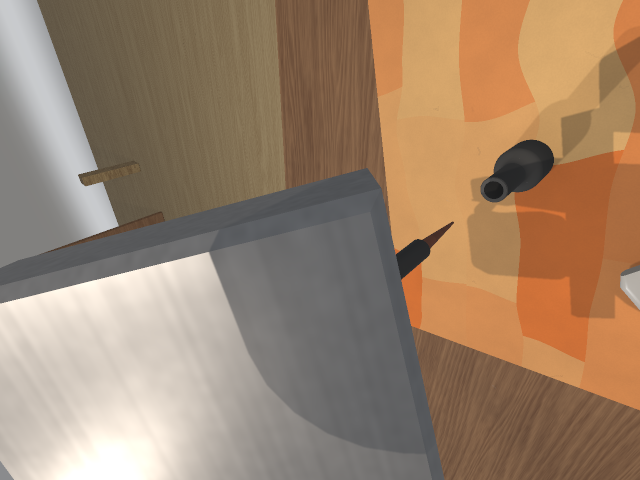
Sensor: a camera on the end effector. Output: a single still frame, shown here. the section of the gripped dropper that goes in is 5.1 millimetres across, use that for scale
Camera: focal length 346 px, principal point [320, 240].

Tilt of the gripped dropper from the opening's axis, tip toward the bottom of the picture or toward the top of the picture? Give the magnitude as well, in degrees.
0°
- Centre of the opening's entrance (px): [493, 190]
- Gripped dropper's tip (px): [453, 222]
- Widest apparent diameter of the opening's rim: 20 px
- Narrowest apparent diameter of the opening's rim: 18 px
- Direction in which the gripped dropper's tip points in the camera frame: [0.68, -0.39, 0.62]
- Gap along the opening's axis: 43.5 mm
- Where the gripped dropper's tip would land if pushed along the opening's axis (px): [491, 191]
